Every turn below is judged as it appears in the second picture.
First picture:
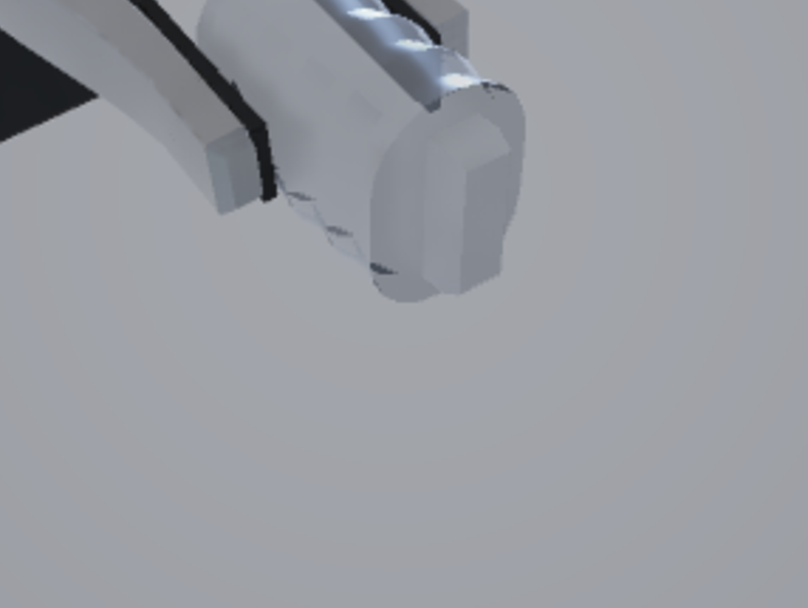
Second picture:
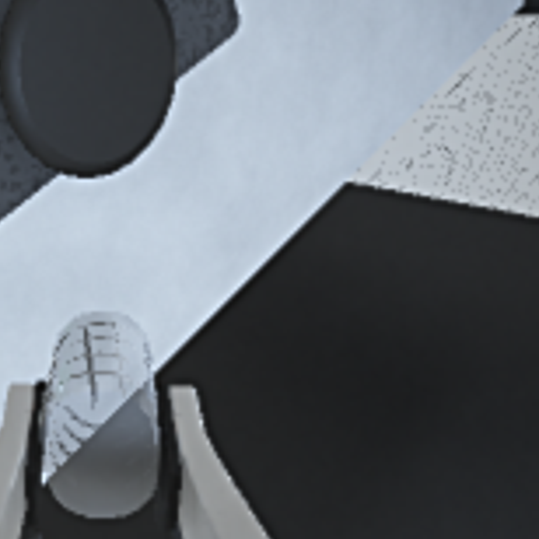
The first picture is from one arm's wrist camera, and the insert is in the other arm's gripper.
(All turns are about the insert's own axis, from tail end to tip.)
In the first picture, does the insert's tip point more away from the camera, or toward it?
Toward
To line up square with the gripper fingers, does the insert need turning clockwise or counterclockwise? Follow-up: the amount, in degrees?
Clockwise, 9°
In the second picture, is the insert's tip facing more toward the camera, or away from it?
Away
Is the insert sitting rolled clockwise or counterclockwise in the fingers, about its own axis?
Counterclockwise
